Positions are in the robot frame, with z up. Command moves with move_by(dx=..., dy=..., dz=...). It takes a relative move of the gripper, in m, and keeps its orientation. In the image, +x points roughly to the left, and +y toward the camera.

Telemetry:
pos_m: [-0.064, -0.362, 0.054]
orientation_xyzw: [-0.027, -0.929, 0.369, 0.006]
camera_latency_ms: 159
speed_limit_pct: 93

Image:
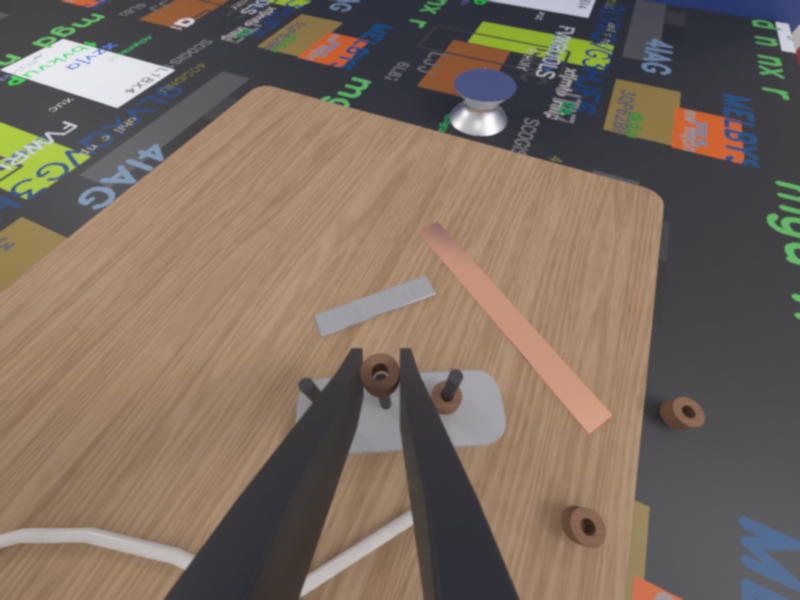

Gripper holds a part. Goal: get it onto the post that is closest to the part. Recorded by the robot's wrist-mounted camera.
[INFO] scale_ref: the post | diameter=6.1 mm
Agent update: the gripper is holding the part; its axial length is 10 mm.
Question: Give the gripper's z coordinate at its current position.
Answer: 0.054 m
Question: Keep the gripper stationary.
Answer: move_by(dx=0.000, dy=0.000, dz=0.000)
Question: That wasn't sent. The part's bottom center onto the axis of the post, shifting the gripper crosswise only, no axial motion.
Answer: move_by(dx=0.000, dy=0.000, dz=0.000)
